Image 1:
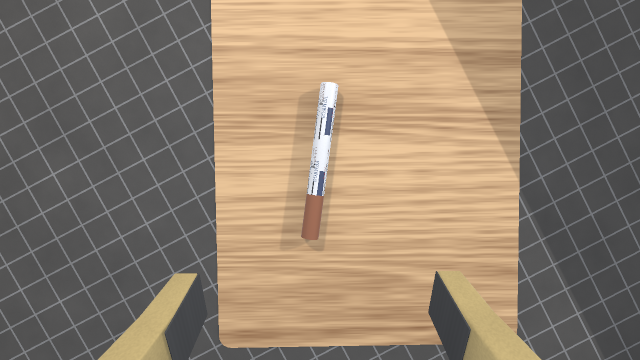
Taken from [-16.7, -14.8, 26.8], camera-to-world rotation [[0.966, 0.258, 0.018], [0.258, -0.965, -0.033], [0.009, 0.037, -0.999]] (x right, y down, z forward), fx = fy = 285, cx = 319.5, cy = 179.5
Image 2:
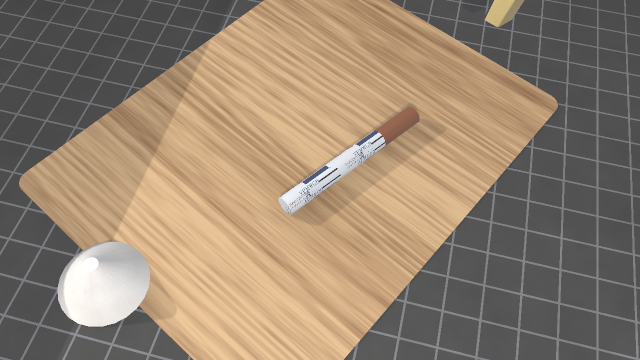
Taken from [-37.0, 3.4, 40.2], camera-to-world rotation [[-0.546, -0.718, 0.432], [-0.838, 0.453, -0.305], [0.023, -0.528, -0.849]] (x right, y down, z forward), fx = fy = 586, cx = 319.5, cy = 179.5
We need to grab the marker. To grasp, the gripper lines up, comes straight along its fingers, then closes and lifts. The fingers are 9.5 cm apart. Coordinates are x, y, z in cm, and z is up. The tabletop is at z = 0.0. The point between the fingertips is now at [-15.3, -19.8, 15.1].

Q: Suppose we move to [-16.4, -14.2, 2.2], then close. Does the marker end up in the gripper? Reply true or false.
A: false

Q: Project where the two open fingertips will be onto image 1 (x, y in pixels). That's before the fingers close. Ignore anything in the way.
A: [266, 163] and [376, 163]

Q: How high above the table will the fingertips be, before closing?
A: 2.2 cm

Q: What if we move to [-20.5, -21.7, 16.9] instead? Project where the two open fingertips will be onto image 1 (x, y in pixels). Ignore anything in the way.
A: [25, 329] and [296, 326]
